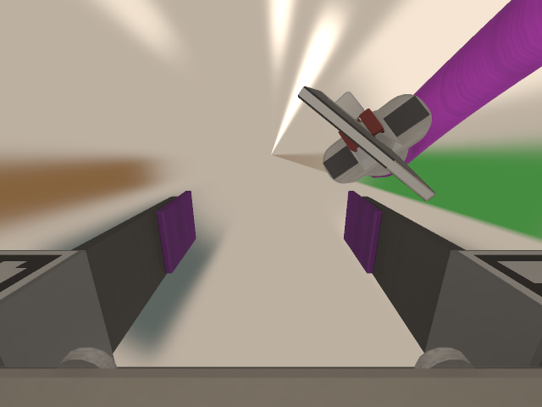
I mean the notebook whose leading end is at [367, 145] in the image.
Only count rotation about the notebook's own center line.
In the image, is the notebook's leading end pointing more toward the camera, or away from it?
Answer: toward
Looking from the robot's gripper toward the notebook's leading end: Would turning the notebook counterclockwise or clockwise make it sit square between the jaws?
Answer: counterclockwise
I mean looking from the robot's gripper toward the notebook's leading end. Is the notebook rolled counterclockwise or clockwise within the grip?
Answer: clockwise
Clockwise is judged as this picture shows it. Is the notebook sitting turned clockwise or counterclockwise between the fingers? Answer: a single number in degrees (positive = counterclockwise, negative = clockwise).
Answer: 13
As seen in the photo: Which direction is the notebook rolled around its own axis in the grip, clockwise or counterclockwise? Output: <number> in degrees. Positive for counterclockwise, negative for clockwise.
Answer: 13
